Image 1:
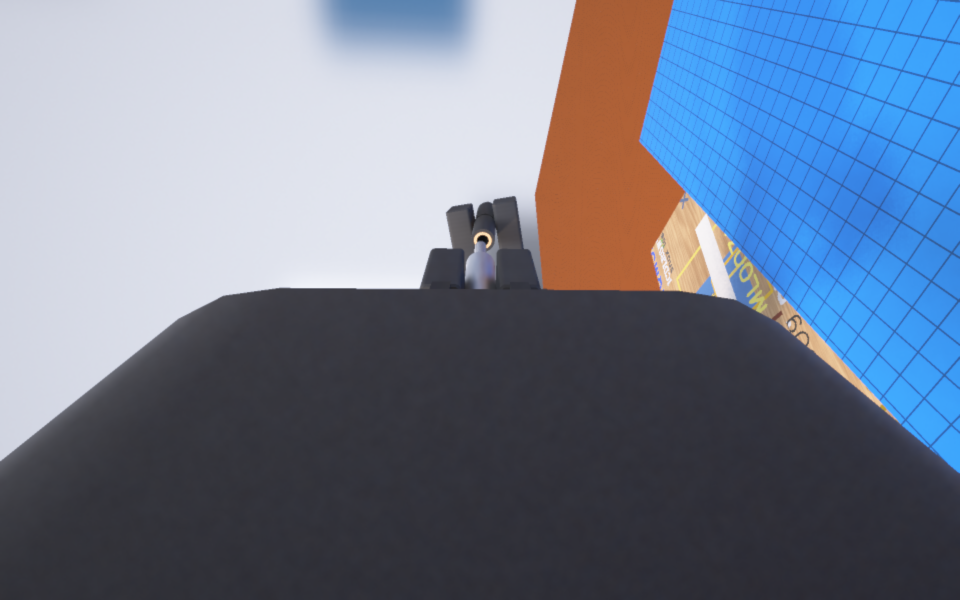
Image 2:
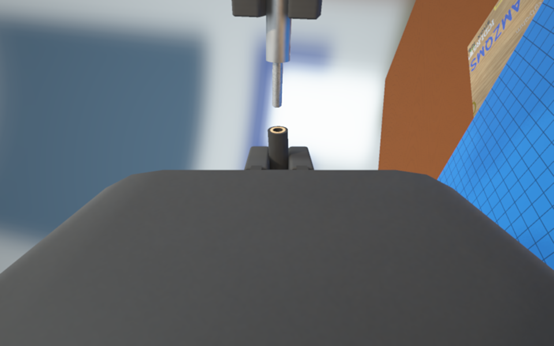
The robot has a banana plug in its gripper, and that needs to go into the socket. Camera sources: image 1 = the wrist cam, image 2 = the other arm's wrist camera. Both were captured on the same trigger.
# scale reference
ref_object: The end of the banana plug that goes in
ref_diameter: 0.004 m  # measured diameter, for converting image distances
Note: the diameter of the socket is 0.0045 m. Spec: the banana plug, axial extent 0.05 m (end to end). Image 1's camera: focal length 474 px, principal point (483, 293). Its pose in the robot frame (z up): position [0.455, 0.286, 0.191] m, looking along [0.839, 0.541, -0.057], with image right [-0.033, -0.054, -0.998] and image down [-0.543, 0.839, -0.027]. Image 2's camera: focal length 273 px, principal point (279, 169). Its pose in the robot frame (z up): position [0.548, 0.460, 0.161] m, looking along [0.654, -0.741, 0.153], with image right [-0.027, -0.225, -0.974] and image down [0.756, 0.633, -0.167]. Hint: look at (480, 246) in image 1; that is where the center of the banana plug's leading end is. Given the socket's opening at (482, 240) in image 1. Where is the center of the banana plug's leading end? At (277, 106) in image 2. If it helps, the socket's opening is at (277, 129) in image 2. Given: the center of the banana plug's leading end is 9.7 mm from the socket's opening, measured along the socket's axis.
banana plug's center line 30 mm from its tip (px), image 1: (480, 280)
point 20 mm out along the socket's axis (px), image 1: (479, 259)
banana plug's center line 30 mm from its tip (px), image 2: (278, 24)
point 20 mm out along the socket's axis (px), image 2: (276, 82)
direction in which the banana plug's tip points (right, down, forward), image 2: [-0.02, 0.84, 0.54]
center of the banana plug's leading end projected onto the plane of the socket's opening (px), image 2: (277, 128)
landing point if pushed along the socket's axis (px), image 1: (482, 237)
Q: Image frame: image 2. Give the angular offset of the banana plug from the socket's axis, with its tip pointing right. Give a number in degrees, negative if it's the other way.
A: -3
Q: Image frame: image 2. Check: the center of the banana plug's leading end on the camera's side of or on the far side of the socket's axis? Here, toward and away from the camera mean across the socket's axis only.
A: far side
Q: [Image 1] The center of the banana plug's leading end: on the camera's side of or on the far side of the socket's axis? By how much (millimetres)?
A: camera's side, 1.1 mm
